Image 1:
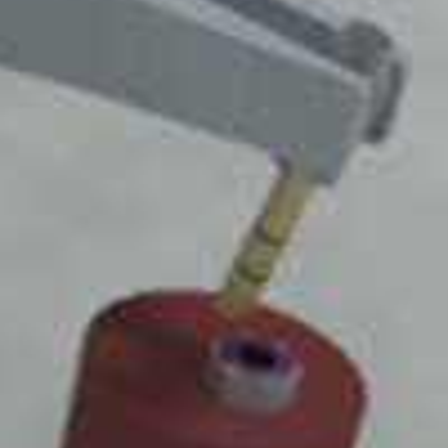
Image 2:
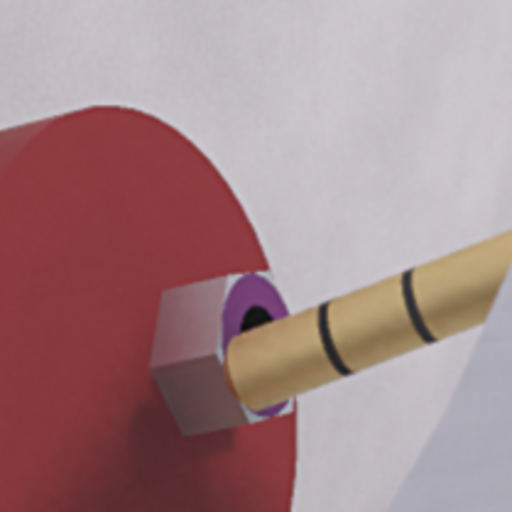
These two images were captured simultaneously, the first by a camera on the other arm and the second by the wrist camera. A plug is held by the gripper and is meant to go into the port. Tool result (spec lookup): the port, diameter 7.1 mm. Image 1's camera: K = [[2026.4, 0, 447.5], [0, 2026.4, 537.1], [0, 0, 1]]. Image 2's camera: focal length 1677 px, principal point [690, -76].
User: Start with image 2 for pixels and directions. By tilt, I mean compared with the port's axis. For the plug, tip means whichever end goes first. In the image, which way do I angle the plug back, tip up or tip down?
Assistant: Tip up
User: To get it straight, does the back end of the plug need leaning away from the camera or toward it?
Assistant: Toward the camera
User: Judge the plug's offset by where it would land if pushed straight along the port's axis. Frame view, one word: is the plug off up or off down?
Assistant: down
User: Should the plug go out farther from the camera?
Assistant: Yes
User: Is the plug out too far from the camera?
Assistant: No
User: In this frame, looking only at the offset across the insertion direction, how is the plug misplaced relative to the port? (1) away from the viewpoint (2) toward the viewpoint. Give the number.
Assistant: 2
